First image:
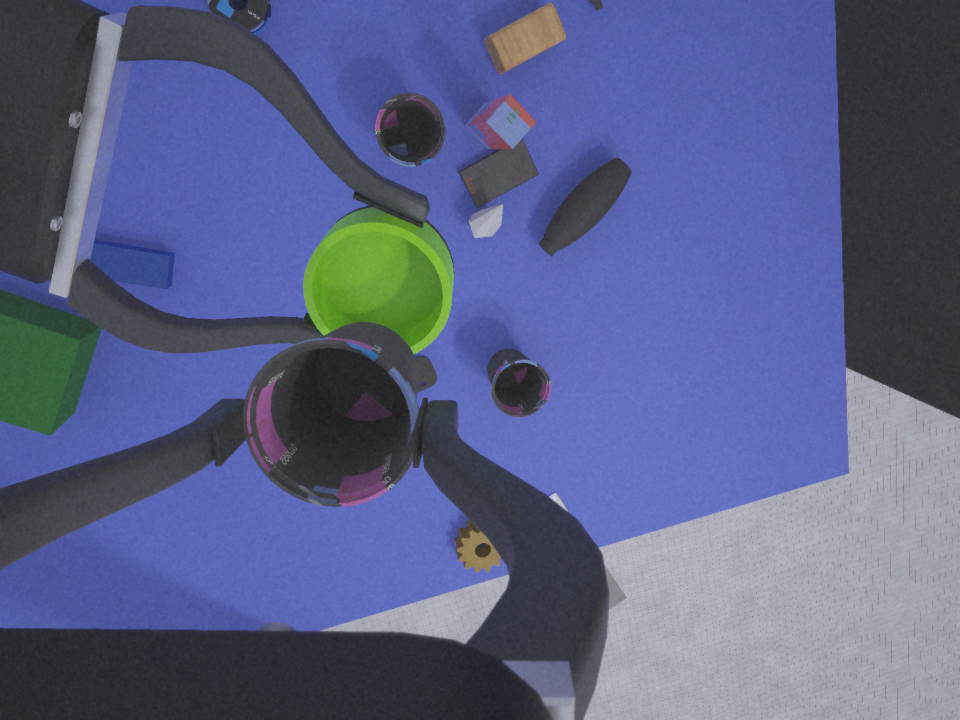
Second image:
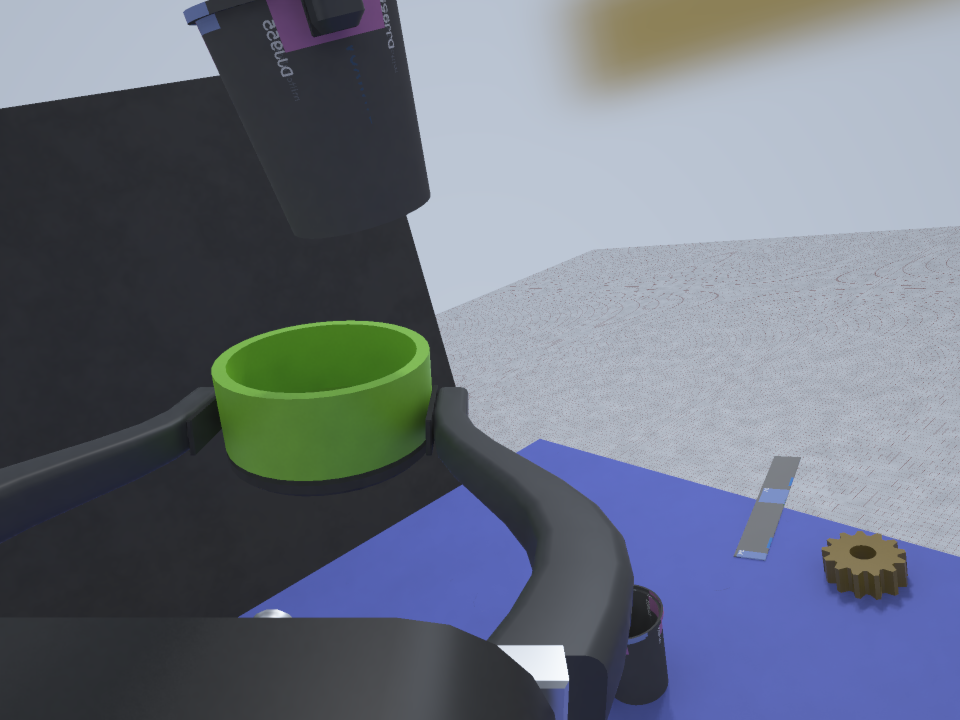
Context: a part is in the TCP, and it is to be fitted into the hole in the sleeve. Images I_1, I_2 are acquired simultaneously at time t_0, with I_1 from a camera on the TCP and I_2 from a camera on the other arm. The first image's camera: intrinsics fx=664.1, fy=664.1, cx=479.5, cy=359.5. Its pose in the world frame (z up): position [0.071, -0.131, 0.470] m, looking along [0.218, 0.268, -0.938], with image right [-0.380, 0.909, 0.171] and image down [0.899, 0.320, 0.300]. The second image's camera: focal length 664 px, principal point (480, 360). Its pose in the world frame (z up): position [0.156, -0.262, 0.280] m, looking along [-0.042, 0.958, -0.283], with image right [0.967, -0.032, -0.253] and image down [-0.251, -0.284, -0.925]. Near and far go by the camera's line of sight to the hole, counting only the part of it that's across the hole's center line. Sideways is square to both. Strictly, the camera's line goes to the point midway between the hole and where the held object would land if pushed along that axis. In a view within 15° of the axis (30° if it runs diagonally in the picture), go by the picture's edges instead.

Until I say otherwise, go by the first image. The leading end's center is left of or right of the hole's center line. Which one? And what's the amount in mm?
right, 4 mm
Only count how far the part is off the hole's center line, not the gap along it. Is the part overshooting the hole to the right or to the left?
right
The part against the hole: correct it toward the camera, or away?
toward the camera
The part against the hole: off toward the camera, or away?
away
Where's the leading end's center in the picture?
(365, 373)
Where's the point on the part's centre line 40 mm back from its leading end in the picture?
(336, 417)
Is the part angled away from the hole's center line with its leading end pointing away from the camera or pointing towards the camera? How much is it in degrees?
away, 11.8 deg
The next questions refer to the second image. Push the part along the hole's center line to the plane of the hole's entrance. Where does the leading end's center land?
(374, 345)
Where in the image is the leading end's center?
(362, 212)
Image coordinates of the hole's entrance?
(323, 354)
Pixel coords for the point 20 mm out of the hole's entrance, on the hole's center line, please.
(313, 272)
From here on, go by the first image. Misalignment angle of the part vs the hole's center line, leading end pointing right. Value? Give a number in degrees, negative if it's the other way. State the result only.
5.1
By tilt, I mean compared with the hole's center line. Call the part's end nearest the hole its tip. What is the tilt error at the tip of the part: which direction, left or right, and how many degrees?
Right, 5.1°
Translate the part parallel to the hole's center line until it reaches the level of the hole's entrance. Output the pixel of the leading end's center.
(380, 328)
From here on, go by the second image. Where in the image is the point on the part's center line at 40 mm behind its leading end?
(301, 19)
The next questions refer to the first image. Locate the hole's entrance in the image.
(377, 295)
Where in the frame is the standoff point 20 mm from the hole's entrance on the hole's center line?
(368, 319)
